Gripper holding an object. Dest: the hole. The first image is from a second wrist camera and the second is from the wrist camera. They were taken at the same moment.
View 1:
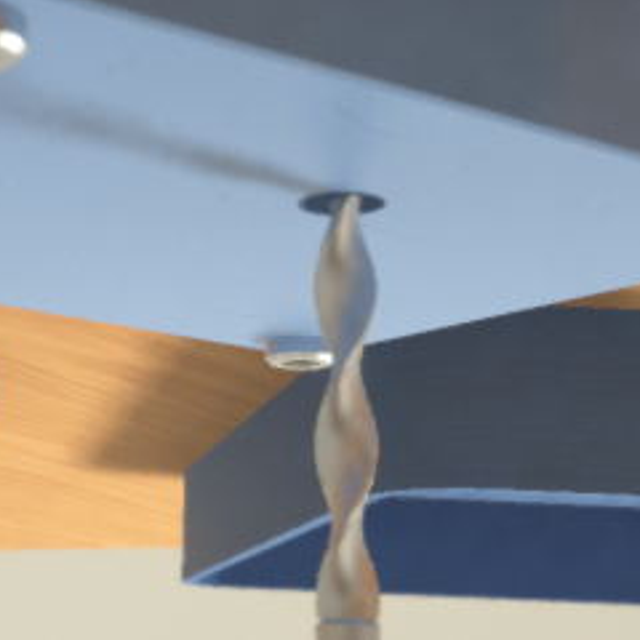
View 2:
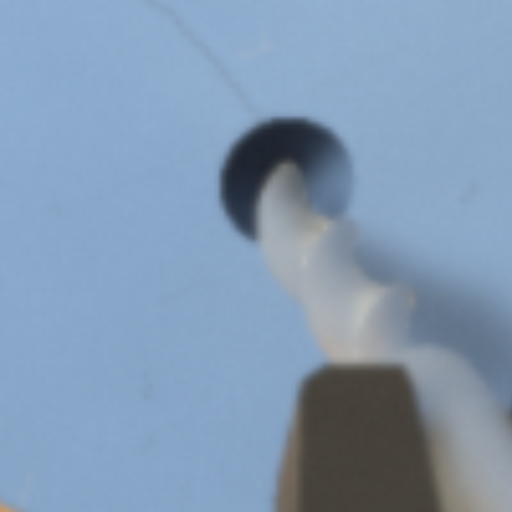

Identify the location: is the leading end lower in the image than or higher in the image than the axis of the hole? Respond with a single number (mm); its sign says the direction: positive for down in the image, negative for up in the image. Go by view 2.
+1.2

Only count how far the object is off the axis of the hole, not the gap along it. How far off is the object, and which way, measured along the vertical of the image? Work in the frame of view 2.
1.2 mm toward the bottom

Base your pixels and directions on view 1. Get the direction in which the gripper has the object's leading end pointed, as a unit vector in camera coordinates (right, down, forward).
[0.01, -0.99, 0.11]

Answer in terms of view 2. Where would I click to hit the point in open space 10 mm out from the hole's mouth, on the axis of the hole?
(333, 244)

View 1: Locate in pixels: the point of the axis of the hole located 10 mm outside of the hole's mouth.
(339, 340)

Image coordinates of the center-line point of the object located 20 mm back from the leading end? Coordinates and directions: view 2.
(373, 329)

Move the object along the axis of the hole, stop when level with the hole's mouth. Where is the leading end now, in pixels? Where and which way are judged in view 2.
(285, 207)

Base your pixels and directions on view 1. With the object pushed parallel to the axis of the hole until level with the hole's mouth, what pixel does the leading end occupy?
(344, 199)

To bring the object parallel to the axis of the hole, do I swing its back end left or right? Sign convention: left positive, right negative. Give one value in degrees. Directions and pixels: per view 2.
-1

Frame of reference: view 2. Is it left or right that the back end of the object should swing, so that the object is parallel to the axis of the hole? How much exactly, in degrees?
1° right

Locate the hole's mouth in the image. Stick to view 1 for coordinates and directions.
(341, 204)

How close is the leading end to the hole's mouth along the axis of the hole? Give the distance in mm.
0.2 mm

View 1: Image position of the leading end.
(344, 202)

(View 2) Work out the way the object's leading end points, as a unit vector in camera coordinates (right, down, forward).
[-0.03, -0.18, 0.98]

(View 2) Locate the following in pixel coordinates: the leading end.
(286, 208)

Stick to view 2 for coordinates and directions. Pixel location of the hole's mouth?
(286, 182)

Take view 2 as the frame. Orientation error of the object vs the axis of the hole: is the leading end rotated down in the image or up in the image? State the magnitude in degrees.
2° down

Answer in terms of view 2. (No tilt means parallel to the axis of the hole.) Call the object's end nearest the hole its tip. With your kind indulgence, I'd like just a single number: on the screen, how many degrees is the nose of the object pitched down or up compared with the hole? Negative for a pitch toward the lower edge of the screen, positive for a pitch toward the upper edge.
-2°

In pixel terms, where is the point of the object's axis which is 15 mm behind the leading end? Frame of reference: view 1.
(346, 411)
